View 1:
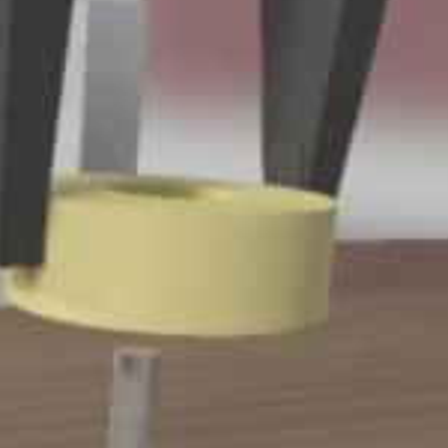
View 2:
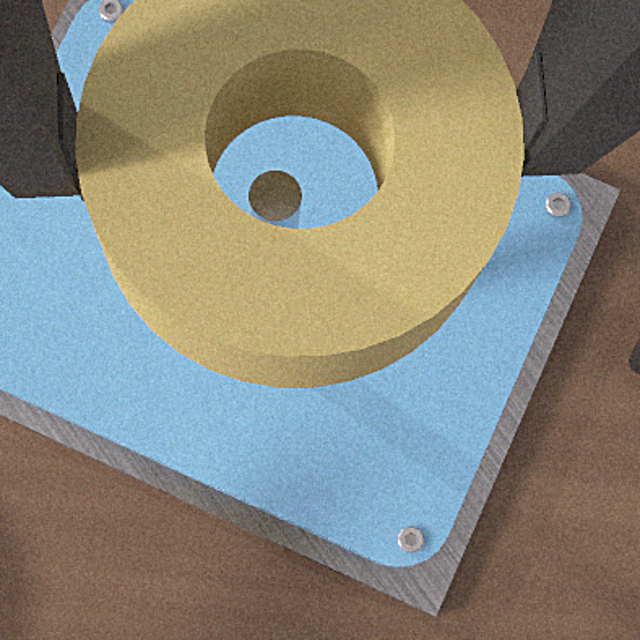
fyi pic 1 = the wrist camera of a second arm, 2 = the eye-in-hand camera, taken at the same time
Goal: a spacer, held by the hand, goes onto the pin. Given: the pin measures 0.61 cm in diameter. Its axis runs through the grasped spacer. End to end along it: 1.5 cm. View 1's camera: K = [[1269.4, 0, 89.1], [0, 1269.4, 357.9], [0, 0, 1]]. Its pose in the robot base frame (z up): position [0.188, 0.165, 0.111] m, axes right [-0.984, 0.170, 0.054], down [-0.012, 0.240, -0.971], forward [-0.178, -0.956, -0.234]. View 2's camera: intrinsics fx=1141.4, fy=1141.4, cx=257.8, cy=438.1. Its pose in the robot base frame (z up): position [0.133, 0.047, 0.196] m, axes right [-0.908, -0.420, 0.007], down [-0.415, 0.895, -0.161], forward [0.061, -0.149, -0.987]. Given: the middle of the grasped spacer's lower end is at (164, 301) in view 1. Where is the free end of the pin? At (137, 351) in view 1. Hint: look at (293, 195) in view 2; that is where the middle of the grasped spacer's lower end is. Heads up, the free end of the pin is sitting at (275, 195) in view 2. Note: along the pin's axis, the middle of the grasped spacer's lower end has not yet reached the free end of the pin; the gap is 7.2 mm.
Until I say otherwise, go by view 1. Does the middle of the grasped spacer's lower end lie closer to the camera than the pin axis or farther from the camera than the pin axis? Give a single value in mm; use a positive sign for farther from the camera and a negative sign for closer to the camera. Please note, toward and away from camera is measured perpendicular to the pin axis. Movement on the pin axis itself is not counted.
-1.0

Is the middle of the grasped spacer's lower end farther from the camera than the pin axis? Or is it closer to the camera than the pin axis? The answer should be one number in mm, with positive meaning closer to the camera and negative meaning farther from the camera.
1.0

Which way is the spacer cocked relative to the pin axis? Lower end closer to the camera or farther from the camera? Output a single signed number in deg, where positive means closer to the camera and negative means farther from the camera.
0

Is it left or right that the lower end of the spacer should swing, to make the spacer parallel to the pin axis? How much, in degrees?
0 degrees

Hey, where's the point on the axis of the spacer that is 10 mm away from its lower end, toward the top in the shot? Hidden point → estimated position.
(169, 227)

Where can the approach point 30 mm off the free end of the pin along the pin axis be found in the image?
(151, 126)

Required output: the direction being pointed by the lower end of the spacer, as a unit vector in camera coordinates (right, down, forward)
[-0.06, 0.97, 0.23]

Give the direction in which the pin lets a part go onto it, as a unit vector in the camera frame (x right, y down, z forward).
[-0.05, 0.97, 0.23]

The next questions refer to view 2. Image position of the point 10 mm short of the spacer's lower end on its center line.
(297, 157)

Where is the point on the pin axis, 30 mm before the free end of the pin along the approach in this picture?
(282, 69)

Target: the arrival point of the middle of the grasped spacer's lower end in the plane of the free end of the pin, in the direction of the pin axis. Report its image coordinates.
(291, 218)

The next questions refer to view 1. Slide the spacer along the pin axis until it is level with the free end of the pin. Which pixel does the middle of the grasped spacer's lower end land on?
(160, 354)

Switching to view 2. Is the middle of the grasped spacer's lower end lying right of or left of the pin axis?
Right
